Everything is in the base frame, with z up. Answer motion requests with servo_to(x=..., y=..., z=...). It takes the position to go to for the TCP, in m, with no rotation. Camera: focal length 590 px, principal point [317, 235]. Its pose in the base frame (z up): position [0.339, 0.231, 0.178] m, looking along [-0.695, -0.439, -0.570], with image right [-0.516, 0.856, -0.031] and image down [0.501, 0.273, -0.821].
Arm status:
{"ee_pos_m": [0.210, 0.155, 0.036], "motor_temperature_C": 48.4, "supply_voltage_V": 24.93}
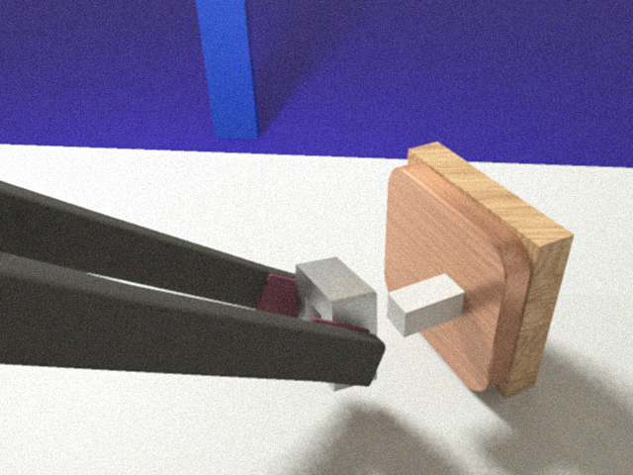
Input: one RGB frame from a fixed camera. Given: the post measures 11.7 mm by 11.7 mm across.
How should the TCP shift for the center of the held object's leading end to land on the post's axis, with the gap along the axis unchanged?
servo_to(x=0.213, y=0.159, z=0.034)
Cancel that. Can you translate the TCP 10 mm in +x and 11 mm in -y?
servo_to(x=0.220, y=0.144, z=0.036)
